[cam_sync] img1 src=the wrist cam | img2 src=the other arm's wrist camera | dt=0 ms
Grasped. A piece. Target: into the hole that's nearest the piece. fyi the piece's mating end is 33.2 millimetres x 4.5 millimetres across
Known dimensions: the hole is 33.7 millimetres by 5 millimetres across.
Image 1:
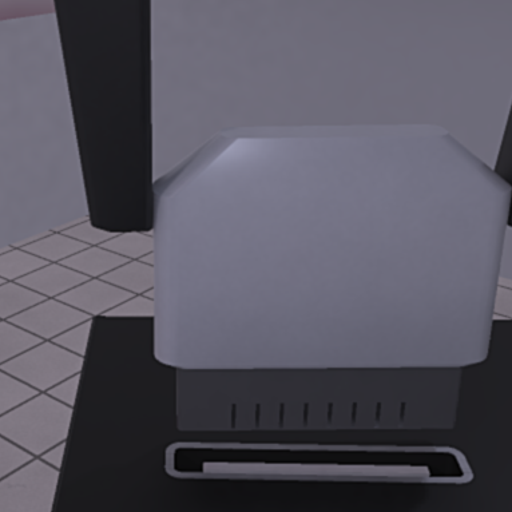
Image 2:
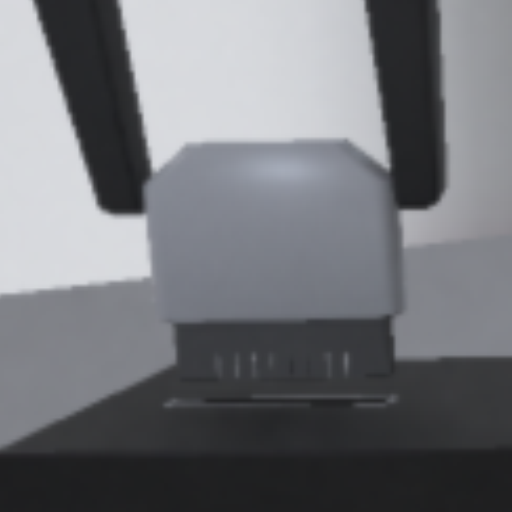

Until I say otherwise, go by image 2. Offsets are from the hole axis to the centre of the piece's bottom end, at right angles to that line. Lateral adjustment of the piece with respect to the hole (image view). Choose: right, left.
Left
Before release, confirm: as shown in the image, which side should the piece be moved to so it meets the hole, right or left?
Left
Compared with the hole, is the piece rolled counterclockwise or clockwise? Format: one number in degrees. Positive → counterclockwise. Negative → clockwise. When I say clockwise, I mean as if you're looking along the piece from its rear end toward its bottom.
2
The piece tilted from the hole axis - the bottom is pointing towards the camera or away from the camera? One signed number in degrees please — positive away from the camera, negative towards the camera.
0
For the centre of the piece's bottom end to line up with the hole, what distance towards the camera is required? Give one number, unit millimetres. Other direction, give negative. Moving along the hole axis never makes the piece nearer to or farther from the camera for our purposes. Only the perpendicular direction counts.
3.8
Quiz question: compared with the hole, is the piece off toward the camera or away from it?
Away from it
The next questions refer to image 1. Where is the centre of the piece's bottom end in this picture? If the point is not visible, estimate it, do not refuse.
x=313, y=420
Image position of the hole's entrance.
x=315, y=462
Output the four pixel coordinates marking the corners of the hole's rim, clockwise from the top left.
x=174, y=447, x=453, y=452, x=465, y=478, x=173, y=472
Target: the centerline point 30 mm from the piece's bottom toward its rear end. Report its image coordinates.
x=329, y=187
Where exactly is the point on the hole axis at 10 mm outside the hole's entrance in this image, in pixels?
x=320, y=389
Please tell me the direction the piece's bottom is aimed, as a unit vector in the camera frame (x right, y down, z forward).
[0.02, 0.92, 0.38]
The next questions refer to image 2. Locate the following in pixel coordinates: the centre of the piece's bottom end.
x=287, y=377
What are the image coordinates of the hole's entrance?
x=280, y=401
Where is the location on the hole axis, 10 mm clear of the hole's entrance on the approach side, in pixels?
x=274, y=337
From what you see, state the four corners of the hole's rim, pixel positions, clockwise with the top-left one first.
x=167, y=406, x=179, y=400, x=392, y=397, x=383, y=403
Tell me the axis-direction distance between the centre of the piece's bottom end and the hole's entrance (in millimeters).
3.1 mm
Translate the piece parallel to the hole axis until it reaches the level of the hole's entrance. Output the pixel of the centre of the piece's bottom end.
x=289, y=396
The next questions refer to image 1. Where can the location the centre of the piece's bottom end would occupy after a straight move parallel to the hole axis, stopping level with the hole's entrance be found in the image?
x=311, y=442
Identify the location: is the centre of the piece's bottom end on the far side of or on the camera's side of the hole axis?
Far side
